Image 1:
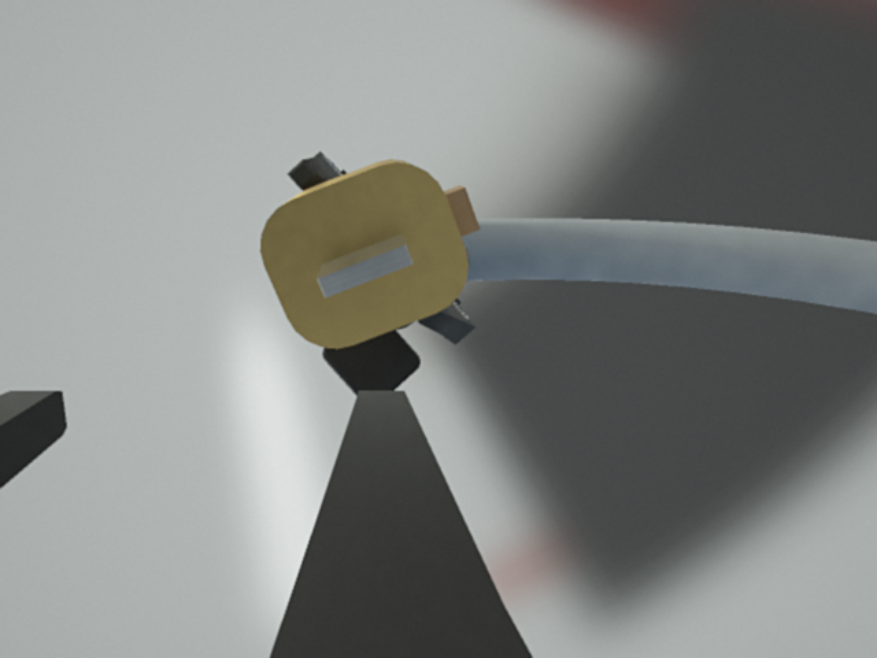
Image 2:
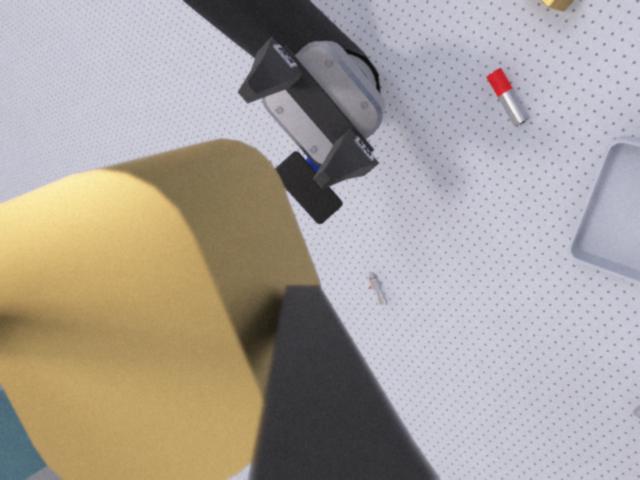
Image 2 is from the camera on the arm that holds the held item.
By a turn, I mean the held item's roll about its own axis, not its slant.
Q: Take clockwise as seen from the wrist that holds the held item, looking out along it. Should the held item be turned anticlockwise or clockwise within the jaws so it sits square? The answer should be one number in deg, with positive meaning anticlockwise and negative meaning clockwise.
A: -21
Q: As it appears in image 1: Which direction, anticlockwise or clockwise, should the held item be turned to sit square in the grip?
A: Anticlockwise
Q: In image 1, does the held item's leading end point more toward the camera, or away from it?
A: Toward
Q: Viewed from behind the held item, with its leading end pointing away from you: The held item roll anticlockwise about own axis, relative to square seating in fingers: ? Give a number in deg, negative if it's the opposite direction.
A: 21
